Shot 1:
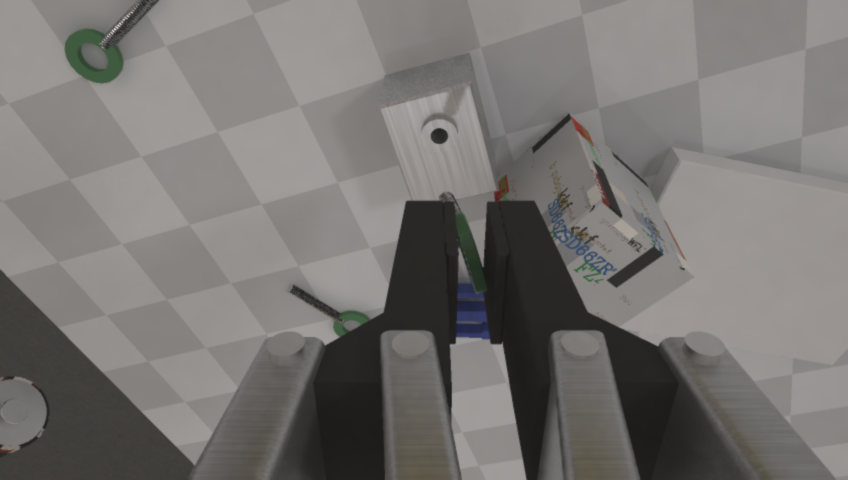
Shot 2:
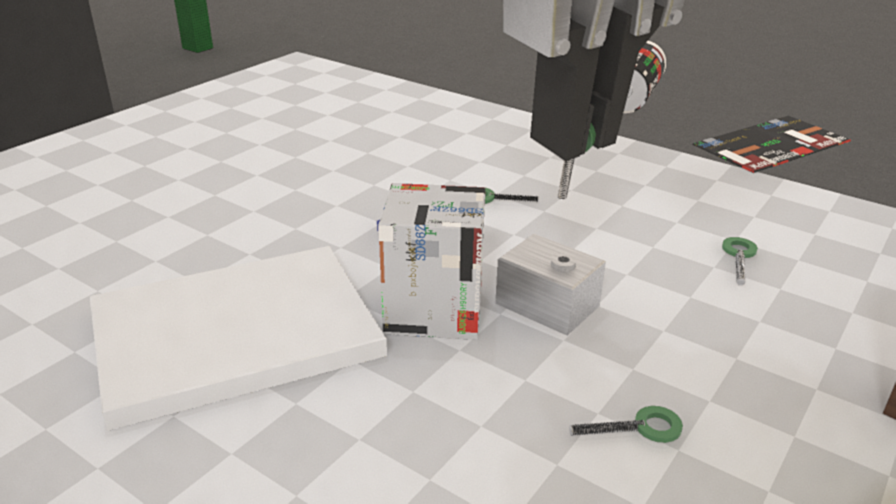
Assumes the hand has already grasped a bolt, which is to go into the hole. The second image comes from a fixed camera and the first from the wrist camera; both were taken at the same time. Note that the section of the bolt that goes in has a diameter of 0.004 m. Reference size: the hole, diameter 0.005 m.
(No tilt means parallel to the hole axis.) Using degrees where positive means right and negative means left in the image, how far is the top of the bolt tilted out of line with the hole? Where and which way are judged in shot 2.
4°
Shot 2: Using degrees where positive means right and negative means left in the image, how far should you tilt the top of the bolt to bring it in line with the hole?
-4°
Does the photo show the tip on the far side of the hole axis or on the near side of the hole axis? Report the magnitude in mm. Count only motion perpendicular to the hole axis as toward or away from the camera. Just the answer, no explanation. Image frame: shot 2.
0.2 mm to the far side
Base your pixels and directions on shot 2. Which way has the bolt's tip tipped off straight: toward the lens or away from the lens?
Away from the lens, by 15°.
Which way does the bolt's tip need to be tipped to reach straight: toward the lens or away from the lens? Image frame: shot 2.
Toward the lens, by 15°.
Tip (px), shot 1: (446, 198)
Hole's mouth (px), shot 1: (439, 136)
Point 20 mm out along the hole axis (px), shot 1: (438, 172)
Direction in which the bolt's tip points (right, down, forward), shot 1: [-0.11, -0.39, 0.91]
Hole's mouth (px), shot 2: (563, 259)
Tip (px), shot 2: (562, 196)
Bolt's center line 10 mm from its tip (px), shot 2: (565, 177)
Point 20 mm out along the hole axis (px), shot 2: (568, 216)
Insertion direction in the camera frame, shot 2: [-0.01, 0.85, 0.53]
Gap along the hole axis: 28.4 mm
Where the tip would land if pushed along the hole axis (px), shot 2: (555, 258)
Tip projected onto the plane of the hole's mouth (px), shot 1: (446, 143)
